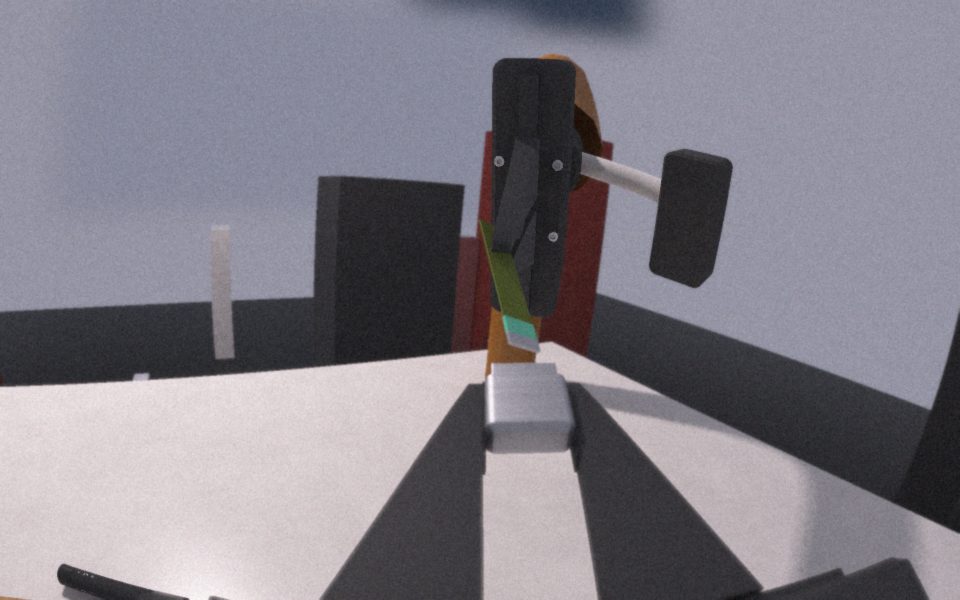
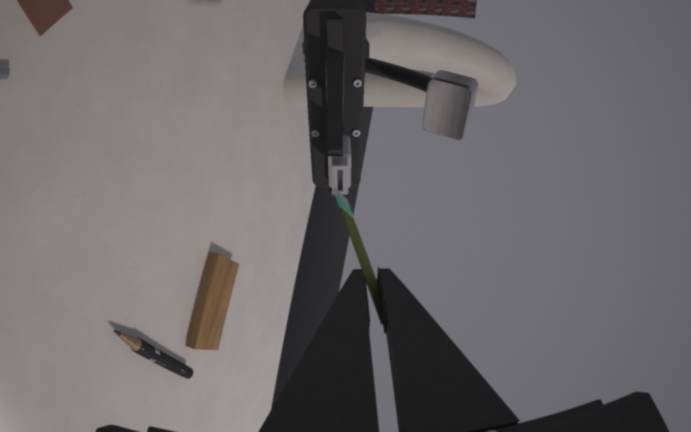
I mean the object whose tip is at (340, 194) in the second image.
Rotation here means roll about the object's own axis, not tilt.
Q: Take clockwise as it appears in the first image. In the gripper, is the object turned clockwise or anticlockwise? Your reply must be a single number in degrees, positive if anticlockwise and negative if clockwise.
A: -30
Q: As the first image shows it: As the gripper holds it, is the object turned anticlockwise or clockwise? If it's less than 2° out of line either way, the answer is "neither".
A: Clockwise
